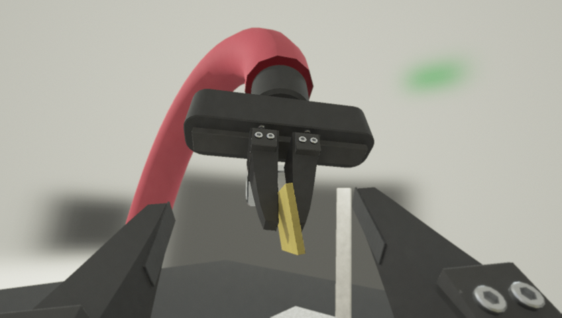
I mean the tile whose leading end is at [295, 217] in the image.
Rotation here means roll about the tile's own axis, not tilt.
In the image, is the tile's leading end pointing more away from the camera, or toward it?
Toward
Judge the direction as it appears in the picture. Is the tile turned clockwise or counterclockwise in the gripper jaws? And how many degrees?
12.7° counterclockwise
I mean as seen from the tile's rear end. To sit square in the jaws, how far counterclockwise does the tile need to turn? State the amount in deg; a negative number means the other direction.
12.7
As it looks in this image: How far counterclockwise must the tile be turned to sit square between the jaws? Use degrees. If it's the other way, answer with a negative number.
-12.7
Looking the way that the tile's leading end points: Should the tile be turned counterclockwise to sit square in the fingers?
Yes
